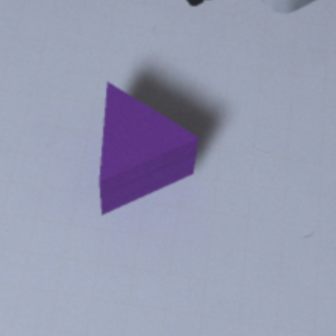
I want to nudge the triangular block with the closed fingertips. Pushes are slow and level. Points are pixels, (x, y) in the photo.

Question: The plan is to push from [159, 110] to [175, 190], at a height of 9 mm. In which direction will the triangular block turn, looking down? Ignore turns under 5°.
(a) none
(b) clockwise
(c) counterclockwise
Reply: b
